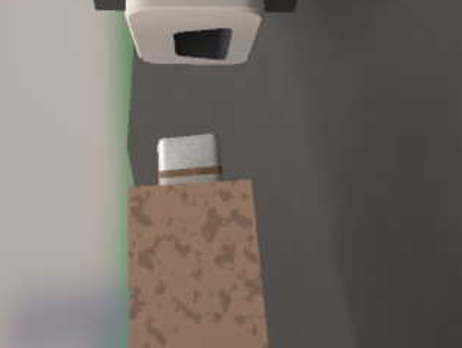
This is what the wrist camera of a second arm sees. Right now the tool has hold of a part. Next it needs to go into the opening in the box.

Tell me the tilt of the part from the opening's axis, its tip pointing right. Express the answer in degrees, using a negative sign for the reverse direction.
-4.1
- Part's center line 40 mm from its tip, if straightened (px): [186, 321]
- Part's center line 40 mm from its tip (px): [198, 321]
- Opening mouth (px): [201, 45]
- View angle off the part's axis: 82.7 degrees
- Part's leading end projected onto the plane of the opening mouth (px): [190, 44]
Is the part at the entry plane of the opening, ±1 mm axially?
No
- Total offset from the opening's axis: 3.4 mm
